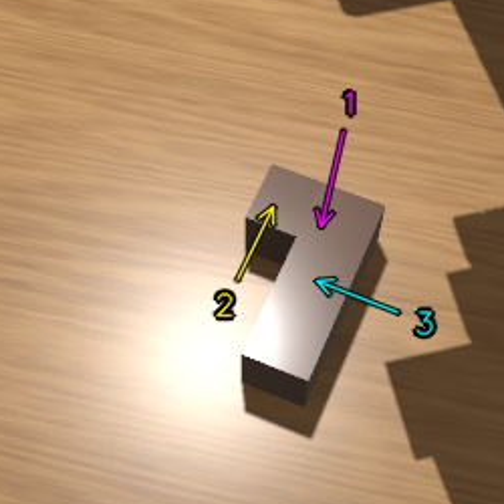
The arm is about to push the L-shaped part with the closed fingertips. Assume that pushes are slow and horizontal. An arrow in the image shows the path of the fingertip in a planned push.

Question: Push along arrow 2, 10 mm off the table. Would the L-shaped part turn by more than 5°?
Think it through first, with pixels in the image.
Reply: The push goes from (237, 279) to (273, 206).
In the image, it goes mostly up.
The center of mass is at (306, 276).
The push's line passes left of the center of mass.
Pushing up, left of the center of mass, turns it clockwise.
Answer: Yes.
